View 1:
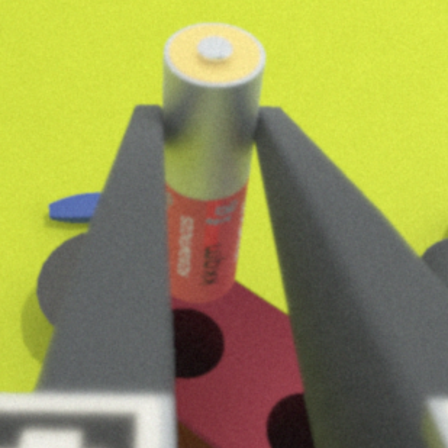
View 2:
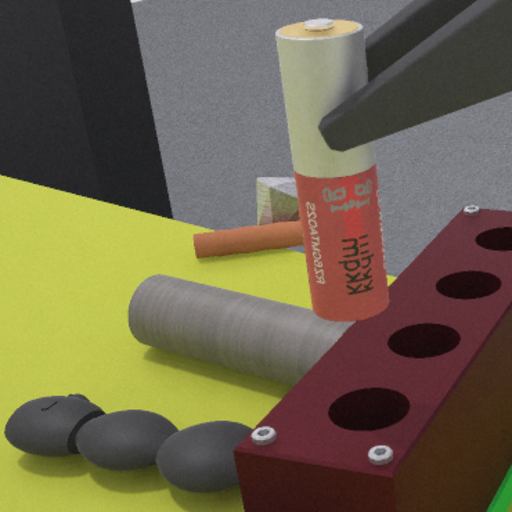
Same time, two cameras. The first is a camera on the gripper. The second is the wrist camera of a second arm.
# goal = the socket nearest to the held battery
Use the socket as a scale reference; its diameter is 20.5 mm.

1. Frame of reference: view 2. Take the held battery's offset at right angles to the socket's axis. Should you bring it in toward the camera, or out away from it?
In toward the camera
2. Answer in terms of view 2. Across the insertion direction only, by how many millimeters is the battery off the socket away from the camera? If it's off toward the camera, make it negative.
+1 mm
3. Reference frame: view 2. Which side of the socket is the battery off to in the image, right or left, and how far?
Left, 2 mm
